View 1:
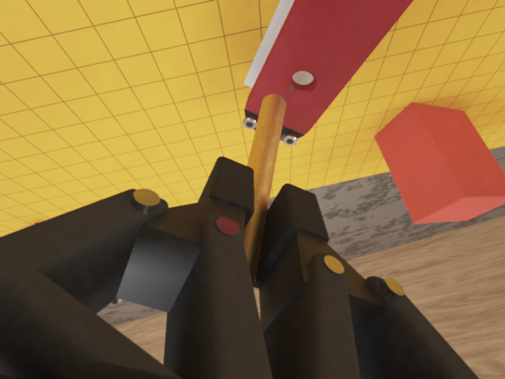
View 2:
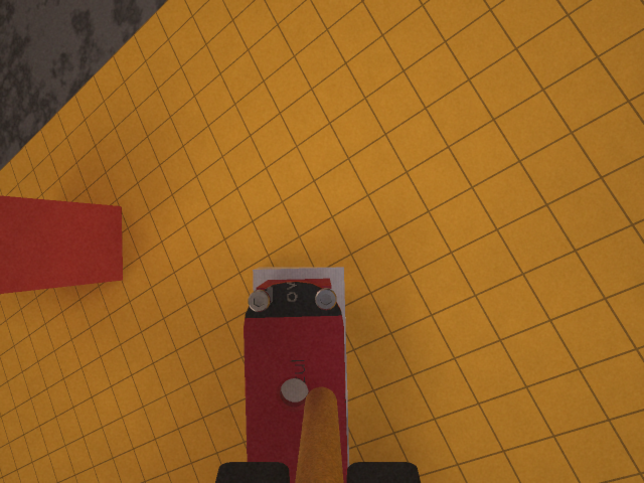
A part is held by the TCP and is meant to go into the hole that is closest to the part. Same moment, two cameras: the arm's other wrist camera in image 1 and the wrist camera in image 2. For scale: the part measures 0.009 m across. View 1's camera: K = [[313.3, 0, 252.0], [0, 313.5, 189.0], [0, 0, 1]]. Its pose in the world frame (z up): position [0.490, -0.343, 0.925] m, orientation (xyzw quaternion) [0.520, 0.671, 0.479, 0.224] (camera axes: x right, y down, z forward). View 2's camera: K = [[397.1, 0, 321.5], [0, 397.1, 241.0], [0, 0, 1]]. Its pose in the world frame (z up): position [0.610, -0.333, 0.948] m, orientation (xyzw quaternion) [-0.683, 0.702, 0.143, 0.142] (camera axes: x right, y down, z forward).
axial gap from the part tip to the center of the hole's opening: 1.53 cm
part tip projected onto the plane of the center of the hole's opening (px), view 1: (279, 79)
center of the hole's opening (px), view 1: (302, 82)
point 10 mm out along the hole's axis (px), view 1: (299, 98)
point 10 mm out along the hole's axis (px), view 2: (291, 406)
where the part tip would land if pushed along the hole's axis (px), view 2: (321, 383)
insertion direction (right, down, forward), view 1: [0.18, -0.80, 0.57]
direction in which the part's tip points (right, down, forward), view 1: [0.18, -0.81, 0.56]
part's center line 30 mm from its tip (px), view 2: (319, 460)

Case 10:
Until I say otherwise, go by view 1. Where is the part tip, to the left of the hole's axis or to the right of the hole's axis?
left
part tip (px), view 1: (274, 104)
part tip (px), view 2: (321, 403)
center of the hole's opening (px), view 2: (293, 394)
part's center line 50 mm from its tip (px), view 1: (250, 219)
